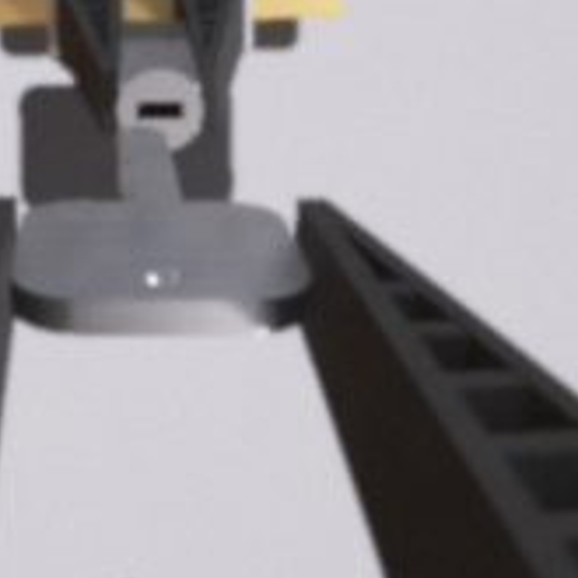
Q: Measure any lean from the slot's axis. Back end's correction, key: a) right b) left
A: b

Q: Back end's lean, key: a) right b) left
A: a

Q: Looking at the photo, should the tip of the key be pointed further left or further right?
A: It should be pointed further right.

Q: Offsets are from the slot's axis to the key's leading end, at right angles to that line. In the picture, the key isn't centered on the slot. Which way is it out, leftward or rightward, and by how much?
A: Leftward, 3.5 mm

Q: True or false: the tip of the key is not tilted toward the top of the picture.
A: True

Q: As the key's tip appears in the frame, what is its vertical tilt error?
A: Tip tilted down

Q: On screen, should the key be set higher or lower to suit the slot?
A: lower

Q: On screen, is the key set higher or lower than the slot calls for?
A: higher
